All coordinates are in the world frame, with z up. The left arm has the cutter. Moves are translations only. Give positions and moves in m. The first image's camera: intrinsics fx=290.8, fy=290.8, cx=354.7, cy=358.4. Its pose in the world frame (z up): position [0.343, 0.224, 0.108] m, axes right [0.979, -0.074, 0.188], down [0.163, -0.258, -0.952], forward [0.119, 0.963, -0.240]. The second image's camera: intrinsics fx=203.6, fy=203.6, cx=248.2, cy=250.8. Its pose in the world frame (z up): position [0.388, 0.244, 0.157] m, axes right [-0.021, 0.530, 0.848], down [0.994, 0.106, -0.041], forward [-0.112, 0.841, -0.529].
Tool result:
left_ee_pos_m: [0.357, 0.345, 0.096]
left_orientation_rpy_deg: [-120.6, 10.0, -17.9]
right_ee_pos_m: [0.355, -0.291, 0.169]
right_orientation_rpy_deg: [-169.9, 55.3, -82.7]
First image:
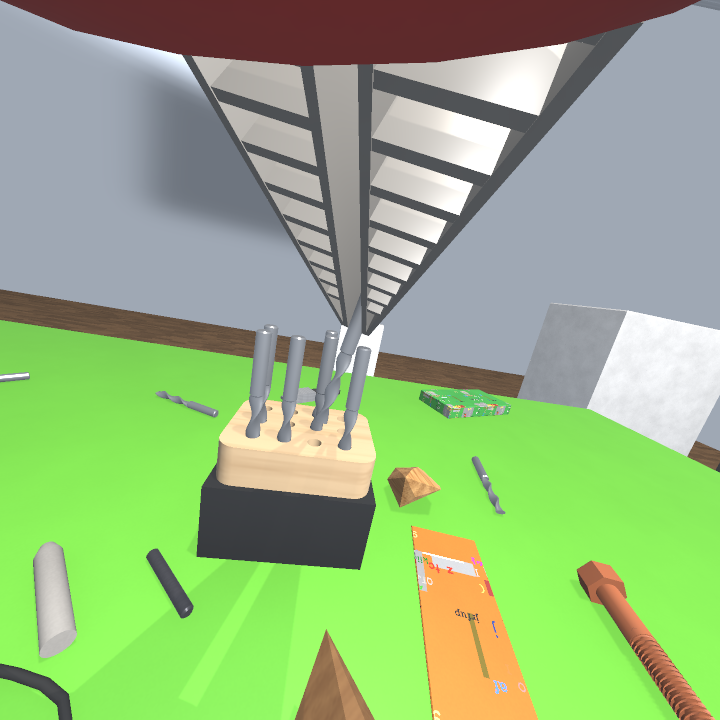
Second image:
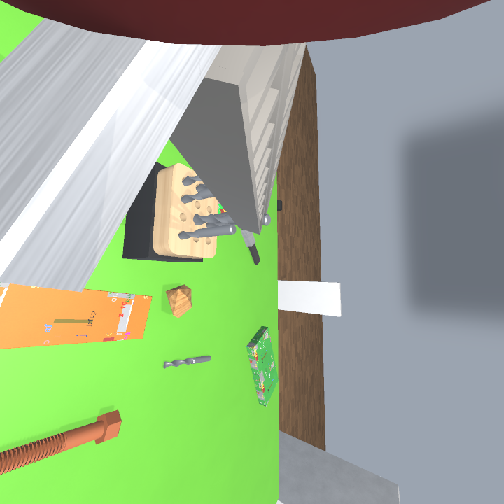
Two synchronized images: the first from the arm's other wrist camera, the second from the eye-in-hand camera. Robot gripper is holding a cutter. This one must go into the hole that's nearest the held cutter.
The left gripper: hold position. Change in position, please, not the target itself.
[0.000, 0.000, 0.000]
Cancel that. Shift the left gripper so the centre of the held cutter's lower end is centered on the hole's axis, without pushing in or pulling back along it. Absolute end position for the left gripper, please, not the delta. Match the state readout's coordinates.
[0.356, 0.342, 0.096]
